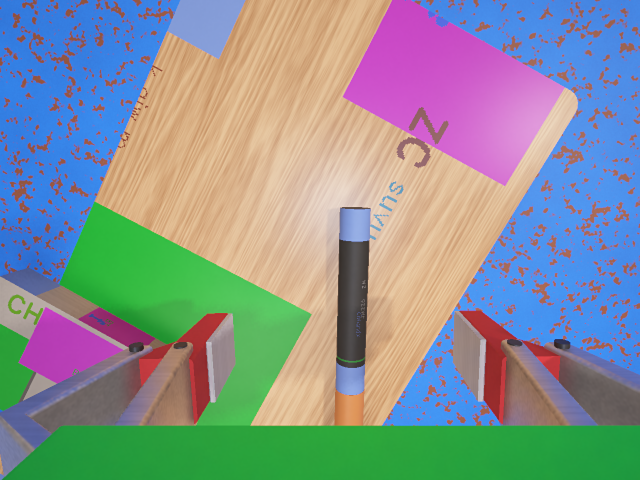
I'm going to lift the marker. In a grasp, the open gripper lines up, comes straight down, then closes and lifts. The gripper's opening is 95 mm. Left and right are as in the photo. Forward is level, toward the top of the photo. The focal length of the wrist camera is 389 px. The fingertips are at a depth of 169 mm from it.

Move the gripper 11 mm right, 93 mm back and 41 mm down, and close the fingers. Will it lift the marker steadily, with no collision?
Yes.
